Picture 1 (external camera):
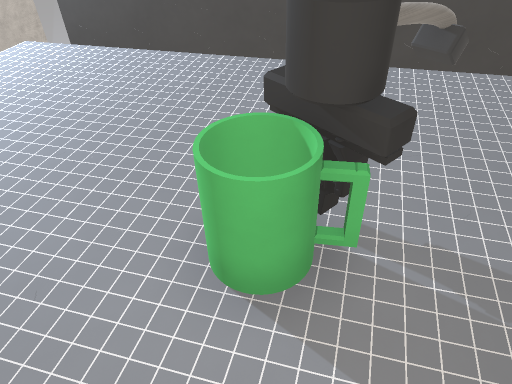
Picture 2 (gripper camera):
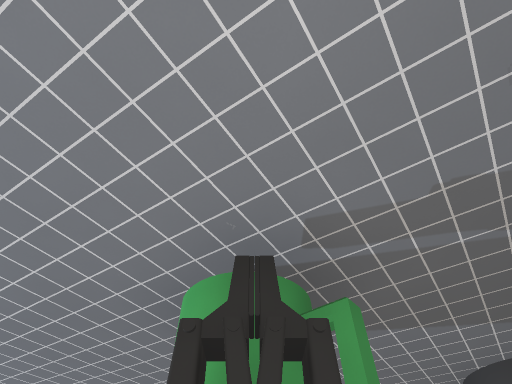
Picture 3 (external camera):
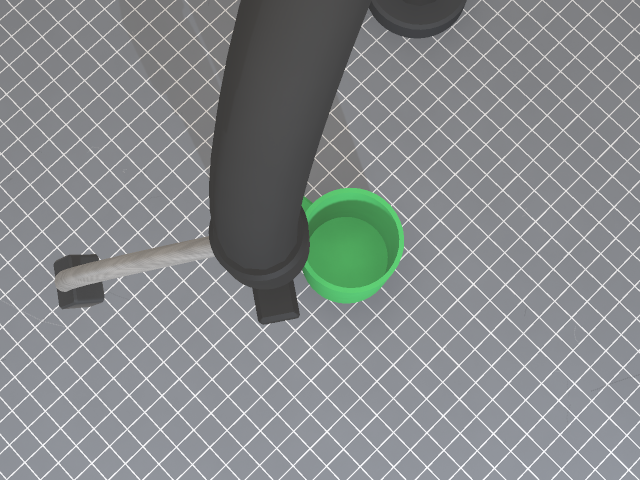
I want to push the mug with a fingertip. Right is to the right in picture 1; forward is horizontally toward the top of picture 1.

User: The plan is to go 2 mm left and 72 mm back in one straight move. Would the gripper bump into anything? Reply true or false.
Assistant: true
